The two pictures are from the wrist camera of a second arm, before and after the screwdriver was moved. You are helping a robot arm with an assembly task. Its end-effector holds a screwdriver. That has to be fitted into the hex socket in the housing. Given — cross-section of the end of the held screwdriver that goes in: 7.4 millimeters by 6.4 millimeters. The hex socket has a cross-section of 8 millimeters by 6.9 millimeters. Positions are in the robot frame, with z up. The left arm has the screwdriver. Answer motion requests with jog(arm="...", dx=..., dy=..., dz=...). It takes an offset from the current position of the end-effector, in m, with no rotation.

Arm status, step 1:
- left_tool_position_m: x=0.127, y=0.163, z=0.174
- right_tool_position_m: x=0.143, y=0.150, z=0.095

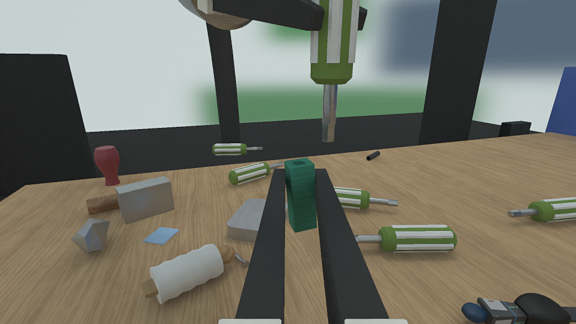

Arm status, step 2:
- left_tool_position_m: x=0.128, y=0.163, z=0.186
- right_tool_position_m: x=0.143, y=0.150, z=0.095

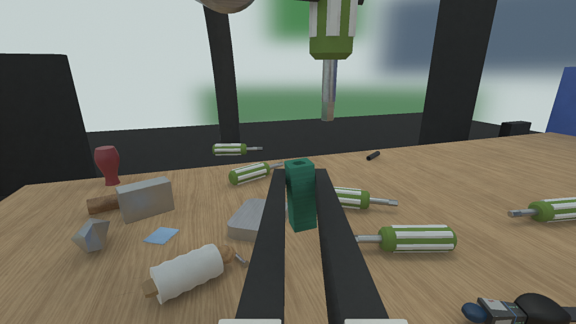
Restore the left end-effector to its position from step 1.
jog(arm="left", dx=-0.001, dy=0.000, dz=-0.012)
